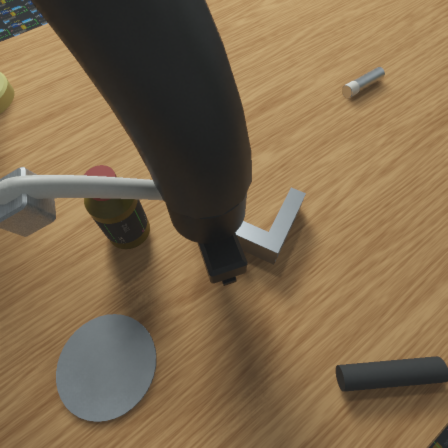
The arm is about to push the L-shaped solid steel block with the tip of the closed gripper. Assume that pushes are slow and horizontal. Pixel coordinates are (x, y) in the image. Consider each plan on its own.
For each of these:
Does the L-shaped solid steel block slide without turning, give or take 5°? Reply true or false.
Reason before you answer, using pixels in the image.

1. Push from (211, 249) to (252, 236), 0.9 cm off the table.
Center of mass: (265, 229)
The line of the push goes through the center of mass.
The fingertip meets that side 44° from head-on, so it slides along it, and the force ends up left of the center of mass.
That turns it clockwise.
Answer: false

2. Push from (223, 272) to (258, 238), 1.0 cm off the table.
Center of mass: (265, 229)
The line of the push goes through the center of mass.
That leaves almost no lever to turn it.
Answer: true

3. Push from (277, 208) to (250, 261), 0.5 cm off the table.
Center of mass: (265, 229)
The line of the push goes through the center of mass.
That leaves almost no lever to turn it.
Answer: true

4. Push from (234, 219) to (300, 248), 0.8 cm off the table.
Center of mass: (265, 229)
The line of the push goes through the center of mass.
That leaves almost no lever to turn it.
Answer: true

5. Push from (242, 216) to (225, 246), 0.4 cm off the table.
Center of mass: (265, 229)
Looking along the push, its line passes 3.1 cm right of the center of mass.
Pushing on the right turns it counterclockwise.
Answer: false

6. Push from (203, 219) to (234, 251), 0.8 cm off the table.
Center of mass: (265, 229)
Looking along the push, its line passes 3.9 cm right of the center of mass.
Pushing on the right turns it counterclockwise.
Answer: false
